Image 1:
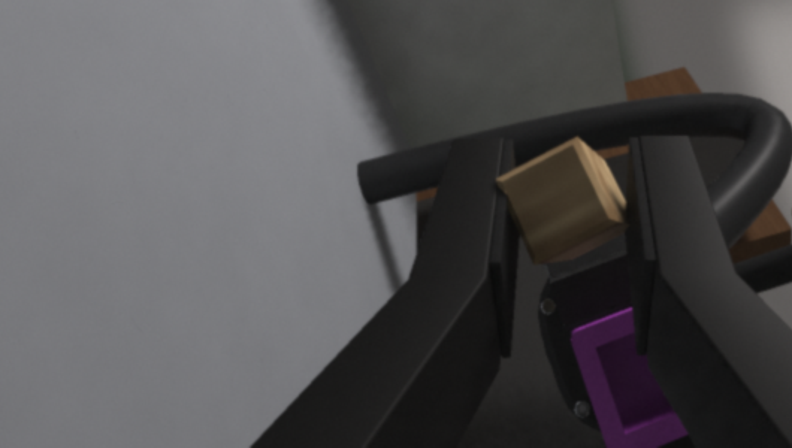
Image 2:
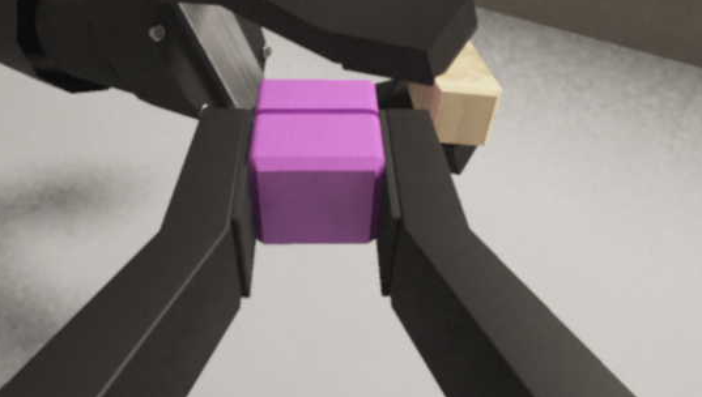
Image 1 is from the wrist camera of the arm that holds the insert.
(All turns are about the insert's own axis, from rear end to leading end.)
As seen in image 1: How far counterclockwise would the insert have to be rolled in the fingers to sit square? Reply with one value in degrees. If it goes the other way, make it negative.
-25
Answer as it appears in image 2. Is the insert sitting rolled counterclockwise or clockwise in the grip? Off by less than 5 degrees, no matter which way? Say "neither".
Clockwise
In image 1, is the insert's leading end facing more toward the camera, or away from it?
Away
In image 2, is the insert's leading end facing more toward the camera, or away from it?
Toward
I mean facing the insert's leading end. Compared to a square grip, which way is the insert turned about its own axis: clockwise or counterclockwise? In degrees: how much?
Clockwise, 25 degrees
